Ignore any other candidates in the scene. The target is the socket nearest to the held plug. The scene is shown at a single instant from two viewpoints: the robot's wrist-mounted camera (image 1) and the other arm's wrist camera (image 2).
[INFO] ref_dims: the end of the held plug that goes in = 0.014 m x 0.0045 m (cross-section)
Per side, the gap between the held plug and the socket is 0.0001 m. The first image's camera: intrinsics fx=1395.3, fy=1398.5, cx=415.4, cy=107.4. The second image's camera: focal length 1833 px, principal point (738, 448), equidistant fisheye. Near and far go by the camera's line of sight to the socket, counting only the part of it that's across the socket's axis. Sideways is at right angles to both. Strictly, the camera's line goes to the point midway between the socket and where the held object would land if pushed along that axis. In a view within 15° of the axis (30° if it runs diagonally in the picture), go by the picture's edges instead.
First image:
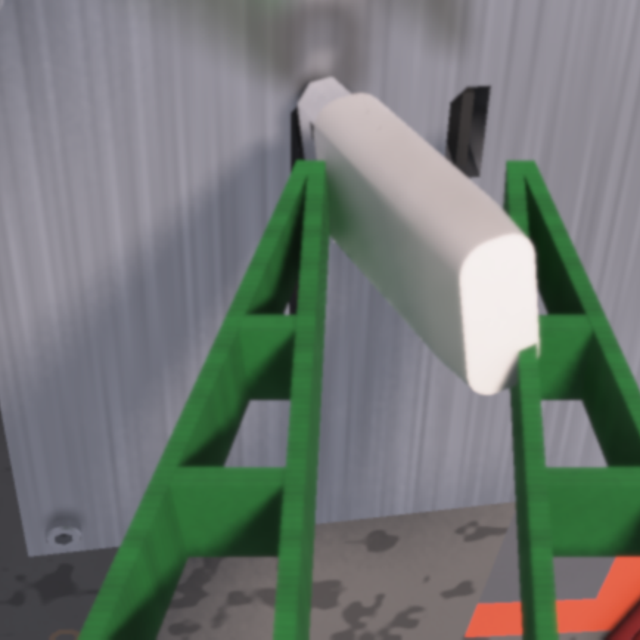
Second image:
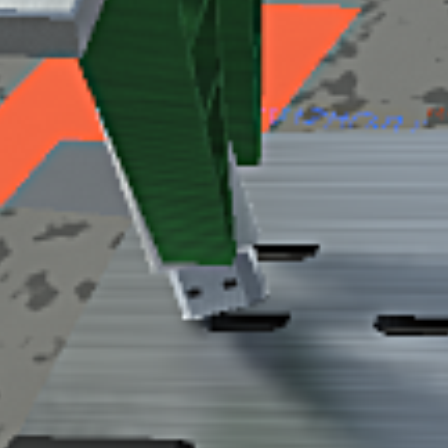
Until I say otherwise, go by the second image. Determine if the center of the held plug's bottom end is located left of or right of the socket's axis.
left
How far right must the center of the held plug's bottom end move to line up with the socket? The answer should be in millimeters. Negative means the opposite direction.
2
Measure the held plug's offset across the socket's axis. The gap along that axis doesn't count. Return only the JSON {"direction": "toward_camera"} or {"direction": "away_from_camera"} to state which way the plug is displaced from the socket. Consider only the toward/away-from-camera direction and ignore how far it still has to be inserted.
{"direction": "away_from_camera"}
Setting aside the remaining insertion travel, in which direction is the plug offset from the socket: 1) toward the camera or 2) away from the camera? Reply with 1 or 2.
2
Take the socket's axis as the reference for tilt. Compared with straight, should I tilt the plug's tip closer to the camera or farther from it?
Farther from the camera.
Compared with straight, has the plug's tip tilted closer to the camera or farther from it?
Closer to the camera.
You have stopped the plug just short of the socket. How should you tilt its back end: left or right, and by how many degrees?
Right, 6°
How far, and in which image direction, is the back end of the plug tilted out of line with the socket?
6° to the left
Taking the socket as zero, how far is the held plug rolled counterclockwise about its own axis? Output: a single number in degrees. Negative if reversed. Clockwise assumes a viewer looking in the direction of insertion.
4
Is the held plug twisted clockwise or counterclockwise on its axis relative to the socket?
counterclockwise
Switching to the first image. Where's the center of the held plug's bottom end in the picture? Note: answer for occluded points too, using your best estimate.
(319, 135)
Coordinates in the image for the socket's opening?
(310, 143)
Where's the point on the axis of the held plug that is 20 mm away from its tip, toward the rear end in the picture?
(395, 211)
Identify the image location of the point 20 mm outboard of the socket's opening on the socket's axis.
(332, 264)
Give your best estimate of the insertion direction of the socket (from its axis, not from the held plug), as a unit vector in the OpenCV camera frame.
[-0.17, -0.62, 0.77]
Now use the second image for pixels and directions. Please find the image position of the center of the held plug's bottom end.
(225, 308)
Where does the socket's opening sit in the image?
(244, 322)
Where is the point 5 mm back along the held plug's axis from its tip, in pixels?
(214, 279)
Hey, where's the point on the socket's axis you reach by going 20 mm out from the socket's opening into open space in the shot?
(220, 217)
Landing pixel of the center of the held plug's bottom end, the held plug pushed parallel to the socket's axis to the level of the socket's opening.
(228, 319)
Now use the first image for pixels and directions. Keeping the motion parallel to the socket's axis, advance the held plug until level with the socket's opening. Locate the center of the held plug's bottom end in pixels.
(317, 123)
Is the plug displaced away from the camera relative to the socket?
No
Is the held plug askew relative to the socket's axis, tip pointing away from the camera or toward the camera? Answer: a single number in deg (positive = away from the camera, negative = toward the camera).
12
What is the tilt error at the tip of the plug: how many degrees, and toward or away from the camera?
12° away from the camera
